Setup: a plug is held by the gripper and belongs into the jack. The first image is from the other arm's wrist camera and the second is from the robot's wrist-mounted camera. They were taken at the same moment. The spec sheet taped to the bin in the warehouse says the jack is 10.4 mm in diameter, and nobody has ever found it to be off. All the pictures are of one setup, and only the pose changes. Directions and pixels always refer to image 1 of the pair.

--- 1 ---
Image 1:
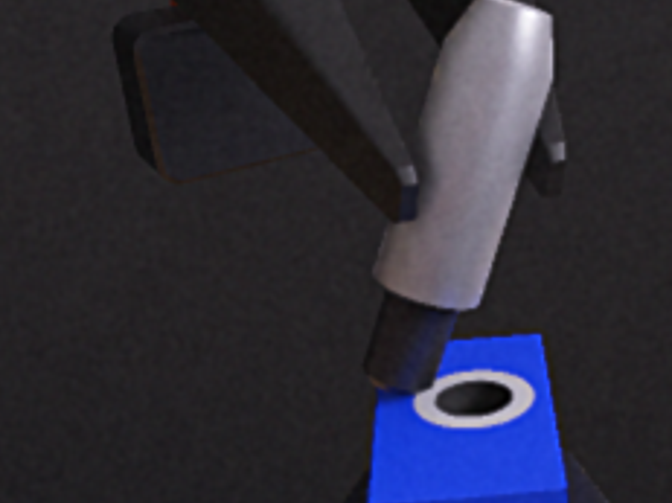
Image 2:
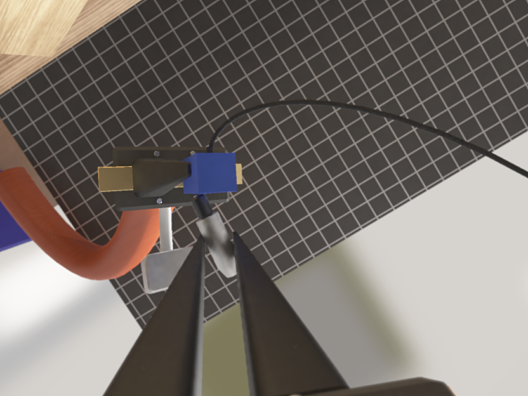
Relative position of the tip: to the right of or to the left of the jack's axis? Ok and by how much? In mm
Left, 10.0 mm

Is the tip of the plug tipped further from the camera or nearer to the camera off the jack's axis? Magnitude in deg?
Nearer, 5°

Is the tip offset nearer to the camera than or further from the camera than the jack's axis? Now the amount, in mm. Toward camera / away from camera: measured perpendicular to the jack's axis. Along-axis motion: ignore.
Further, 3.4 mm

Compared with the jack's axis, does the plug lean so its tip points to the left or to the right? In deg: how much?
Left, 21°

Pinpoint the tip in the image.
(395, 384)

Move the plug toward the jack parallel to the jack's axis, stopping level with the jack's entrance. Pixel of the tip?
(396, 394)

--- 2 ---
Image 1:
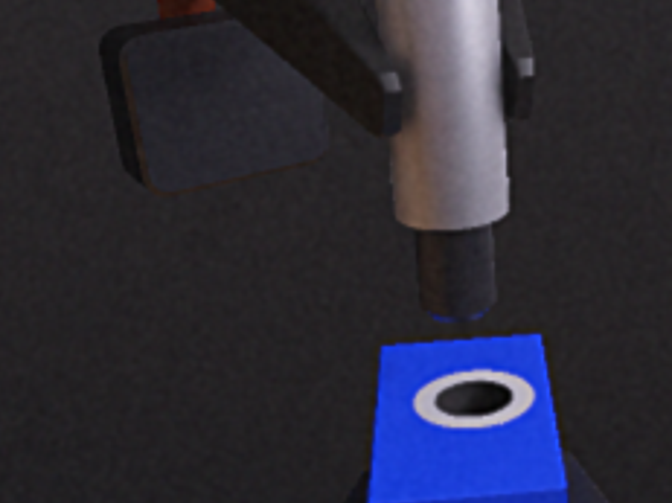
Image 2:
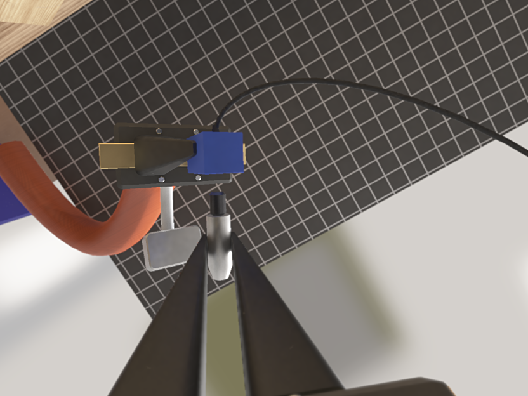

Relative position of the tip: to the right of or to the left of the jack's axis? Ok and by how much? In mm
Left, 1.2 mm

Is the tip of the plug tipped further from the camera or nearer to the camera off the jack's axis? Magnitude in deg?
0°

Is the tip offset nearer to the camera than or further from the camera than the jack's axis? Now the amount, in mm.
Further, 2.6 mm

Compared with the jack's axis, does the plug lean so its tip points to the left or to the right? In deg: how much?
0°

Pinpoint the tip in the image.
(458, 311)

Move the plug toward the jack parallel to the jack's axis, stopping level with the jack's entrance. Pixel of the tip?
(464, 390)
